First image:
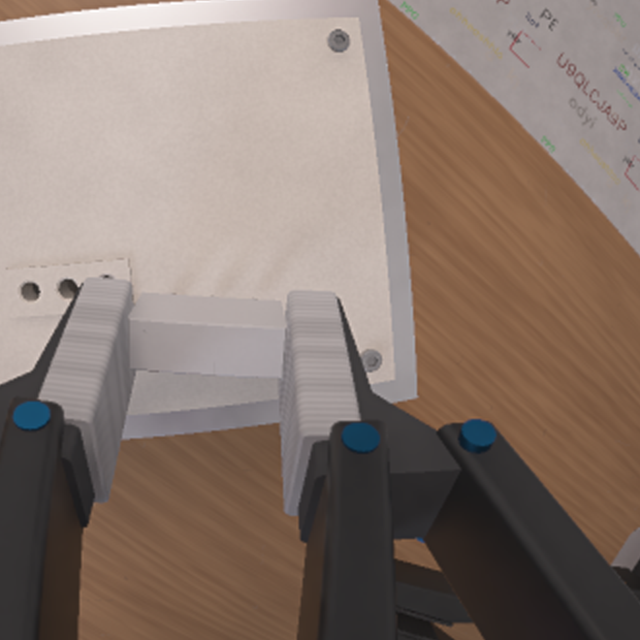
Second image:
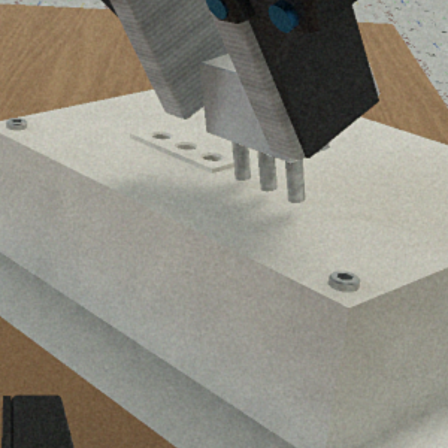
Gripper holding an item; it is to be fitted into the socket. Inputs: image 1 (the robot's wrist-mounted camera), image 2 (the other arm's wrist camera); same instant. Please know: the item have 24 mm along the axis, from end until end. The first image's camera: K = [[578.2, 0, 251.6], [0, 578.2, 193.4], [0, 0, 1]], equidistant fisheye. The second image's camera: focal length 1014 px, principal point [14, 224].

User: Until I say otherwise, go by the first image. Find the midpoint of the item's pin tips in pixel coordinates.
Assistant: [212, 303]
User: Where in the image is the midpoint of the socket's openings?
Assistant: [67, 289]
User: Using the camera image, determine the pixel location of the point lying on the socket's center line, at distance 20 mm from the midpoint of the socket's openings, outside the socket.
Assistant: [44, 304]
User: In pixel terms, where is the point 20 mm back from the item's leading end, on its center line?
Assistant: [207, 340]
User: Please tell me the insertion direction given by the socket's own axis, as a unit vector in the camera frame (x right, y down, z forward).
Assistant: [-0.12, 0.04, 0.99]
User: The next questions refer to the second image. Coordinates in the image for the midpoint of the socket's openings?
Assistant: [186, 145]
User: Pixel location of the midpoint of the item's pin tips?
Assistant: [269, 188]
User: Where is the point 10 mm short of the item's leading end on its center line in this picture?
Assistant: [265, 139]
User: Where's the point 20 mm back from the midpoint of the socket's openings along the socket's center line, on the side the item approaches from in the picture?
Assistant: [194, 55]
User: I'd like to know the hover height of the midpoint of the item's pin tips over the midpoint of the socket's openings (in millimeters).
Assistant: 1.1 mm
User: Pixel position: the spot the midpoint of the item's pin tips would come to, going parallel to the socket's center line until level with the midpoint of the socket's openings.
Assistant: [268, 193]
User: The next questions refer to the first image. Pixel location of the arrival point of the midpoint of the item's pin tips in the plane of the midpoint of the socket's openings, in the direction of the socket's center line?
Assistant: [212, 302]
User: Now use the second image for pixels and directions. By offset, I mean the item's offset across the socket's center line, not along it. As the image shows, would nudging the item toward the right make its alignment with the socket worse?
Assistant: Yes
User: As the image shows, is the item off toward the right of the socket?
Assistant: Yes
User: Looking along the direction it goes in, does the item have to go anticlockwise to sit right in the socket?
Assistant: Yes
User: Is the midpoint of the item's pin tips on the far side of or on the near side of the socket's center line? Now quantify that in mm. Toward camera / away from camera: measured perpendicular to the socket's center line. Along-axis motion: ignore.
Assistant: Near side, 23.4 mm
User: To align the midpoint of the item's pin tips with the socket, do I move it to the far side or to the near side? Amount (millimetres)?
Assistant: Far side, 23.4 mm
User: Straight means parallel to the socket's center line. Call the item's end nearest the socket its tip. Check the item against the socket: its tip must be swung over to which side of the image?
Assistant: Left
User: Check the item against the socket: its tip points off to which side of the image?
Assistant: Right
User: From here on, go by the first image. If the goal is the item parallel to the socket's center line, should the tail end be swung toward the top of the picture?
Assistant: Yes
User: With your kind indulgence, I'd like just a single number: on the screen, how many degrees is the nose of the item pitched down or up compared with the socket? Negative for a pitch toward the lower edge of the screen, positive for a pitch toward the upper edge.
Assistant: +9.1°
